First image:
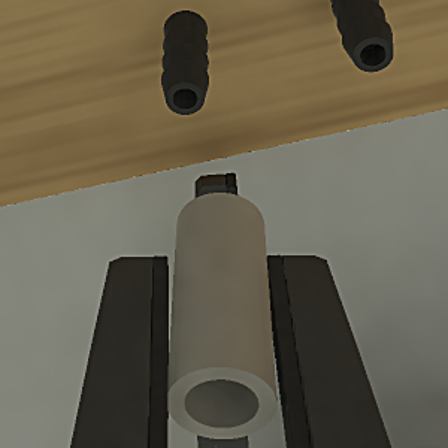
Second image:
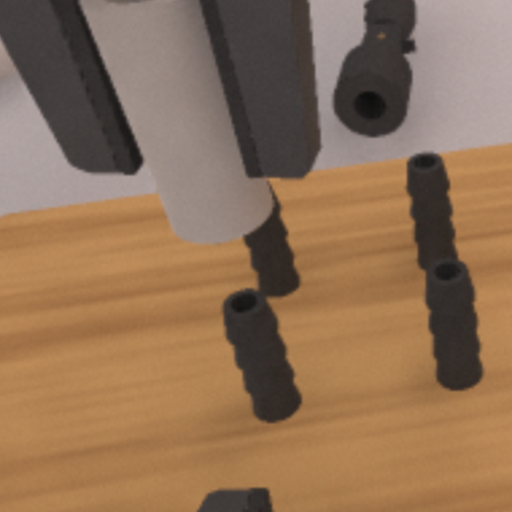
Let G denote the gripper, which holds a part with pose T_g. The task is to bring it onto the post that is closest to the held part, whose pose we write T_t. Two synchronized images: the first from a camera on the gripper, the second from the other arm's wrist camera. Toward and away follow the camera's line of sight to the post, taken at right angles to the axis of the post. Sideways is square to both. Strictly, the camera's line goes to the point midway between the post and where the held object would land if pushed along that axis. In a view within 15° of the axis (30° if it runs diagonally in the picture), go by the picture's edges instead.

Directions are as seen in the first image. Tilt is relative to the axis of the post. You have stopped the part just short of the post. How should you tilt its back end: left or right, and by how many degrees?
Right, 2°

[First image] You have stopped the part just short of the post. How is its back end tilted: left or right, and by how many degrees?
Left, 2°

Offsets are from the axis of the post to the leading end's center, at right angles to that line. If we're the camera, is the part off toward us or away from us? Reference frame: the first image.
away from us

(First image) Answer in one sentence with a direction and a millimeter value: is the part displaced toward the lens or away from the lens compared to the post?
It is displaced 7.0 mm away from the lens.

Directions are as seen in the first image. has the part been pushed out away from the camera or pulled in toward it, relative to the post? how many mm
pushed out away from the camera, 7.0 mm

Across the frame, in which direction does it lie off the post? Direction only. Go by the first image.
right
